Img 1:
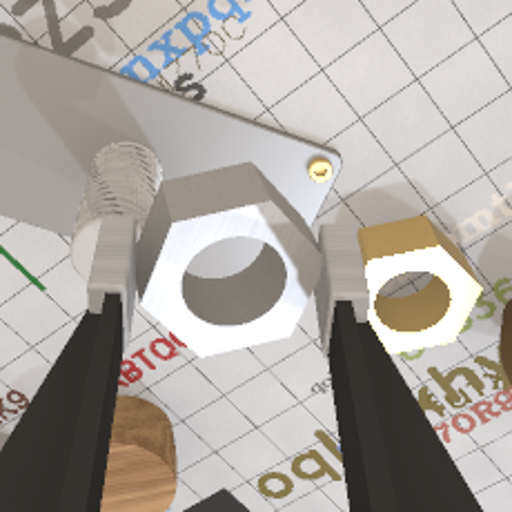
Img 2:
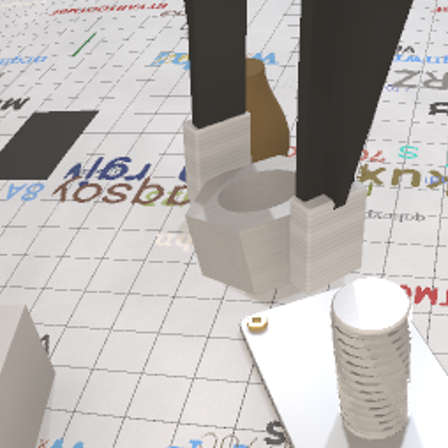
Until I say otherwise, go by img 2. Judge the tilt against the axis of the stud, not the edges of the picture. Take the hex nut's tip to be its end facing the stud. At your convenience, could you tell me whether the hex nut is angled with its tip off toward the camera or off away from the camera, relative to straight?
Toward
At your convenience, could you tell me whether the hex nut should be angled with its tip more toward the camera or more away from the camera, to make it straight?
Away
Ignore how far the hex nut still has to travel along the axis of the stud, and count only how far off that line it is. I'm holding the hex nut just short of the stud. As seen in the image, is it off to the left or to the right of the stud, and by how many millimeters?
To the left, 22 mm
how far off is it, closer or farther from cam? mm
farther, 13 mm
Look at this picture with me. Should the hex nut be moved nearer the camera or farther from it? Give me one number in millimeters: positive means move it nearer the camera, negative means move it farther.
+13 mm
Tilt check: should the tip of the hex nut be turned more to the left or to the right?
left
